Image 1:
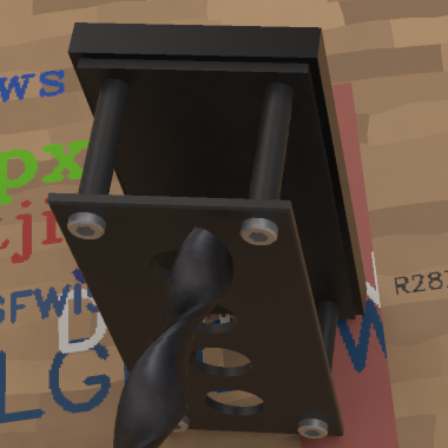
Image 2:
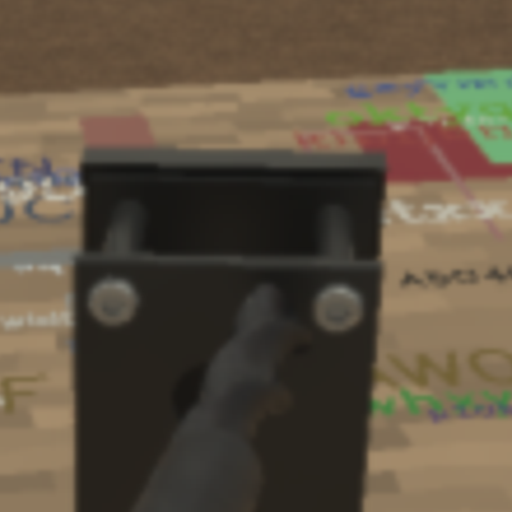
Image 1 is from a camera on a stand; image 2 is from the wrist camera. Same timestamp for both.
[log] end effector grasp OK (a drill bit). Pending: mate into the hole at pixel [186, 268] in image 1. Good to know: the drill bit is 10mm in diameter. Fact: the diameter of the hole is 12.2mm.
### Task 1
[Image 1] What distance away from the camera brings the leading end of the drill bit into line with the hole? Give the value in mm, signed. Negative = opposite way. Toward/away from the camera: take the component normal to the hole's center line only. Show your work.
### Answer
Image 1: leading end at (212, 247), hole at (186, 268)
Image 2: leading end at (279, 319), hole at (217, 402)
Let g be the gap along the axis, d the offset away from image 1's camera, and s the offset to the right in image 1
s ≈ 3.7 mm
In image 1 it looks -4.0 mm out along the axis: 0.88 g + 0.47 d = -4.0
In image 2 it looks -10.9 mm out along the axis: 0.48 g + 0.85 d + 0.19 s = -10.9
Solving: g = 3.9 mm, d = -15.9 mm
Answer: 15.9

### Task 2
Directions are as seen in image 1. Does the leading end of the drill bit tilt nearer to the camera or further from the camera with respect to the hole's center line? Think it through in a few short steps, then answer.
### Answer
If it were straight, the drill bit would be seen about 61° from end-on
It's seen about 52° from end-on
Its back end leans 61 - 52 = 9° nearer to the camera, so its leading end points further from the camera
Answer: Further
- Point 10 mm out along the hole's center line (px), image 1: (177, 320)
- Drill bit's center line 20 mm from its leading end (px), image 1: (175, 344)
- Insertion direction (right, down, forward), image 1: [0.08, -0.84, 0.54]
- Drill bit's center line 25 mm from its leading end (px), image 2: (255, 374)
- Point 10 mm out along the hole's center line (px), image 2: (215, 439)
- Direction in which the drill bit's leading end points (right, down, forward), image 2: [0.23, -0.35, 0.91]
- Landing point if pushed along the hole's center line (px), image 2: (279, 306)
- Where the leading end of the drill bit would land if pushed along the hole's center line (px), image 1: (215, 226)

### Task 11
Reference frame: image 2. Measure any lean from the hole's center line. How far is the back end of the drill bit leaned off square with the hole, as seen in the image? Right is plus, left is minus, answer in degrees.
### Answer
-7°

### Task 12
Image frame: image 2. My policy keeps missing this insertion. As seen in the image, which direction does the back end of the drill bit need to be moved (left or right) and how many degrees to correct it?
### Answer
Right, 7 degrees
